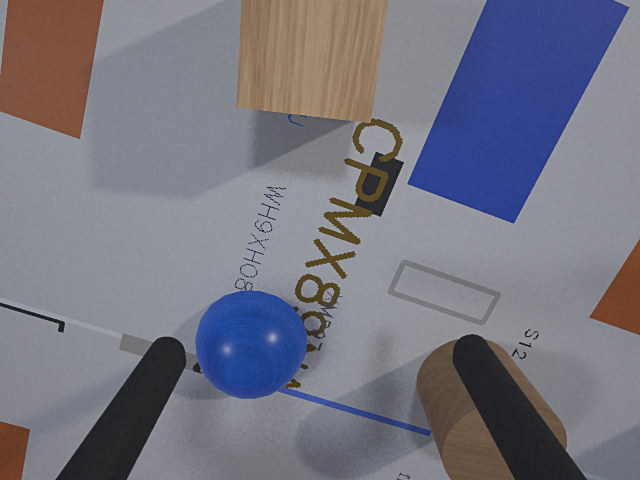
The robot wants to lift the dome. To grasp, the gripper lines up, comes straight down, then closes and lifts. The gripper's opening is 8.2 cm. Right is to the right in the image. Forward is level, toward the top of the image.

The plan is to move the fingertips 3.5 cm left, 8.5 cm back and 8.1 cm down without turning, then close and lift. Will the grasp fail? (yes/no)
yes
